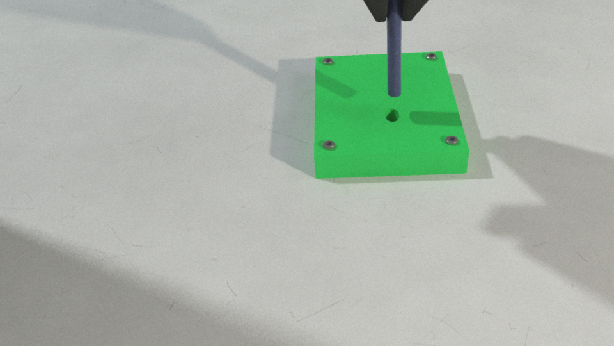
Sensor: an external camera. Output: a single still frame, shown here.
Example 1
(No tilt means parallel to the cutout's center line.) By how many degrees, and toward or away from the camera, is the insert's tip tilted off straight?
10 degrees, toward the camera.
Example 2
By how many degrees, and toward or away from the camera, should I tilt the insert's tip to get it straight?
10 degrees, away from the camera.
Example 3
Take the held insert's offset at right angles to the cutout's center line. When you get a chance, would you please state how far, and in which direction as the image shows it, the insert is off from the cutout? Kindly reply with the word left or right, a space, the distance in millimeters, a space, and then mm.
right 0.6 mm
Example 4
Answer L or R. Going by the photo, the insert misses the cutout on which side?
R
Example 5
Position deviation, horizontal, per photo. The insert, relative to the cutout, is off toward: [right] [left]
Right
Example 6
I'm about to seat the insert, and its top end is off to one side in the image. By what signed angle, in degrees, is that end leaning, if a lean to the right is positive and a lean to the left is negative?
-2°
